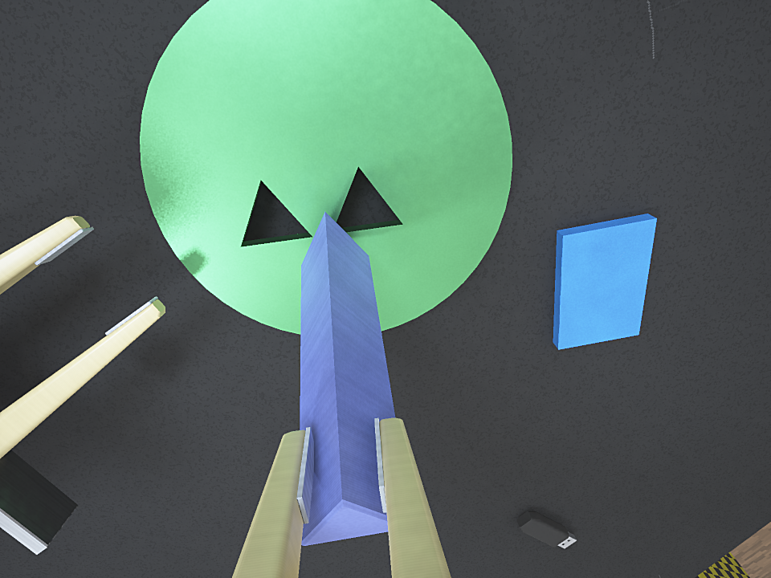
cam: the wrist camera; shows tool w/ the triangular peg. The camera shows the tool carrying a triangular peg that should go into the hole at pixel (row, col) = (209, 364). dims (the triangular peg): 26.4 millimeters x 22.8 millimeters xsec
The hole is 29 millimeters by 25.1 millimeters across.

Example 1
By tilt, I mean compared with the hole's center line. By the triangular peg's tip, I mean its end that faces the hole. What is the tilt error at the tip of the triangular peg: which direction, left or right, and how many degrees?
Left, 3°
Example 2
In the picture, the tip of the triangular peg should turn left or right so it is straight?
right
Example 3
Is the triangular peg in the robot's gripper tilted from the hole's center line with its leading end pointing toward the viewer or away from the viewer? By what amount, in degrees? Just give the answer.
toward, 16°
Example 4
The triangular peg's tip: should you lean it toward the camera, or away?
away
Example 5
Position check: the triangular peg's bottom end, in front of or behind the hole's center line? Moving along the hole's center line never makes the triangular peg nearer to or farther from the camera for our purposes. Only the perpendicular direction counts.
behind
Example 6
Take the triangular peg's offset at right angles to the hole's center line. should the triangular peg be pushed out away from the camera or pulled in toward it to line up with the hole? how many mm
pulled in toward the camera, 9.6 mm
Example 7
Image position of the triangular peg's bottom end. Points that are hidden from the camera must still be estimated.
(331, 243)
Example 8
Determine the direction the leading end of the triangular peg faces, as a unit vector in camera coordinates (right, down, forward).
[-0.13, -0.70, 0.70]
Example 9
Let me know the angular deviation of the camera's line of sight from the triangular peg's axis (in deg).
38°
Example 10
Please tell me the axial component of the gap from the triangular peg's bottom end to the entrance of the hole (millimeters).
11.2 mm
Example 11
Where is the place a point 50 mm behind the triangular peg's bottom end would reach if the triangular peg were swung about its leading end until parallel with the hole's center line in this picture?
(327, 314)
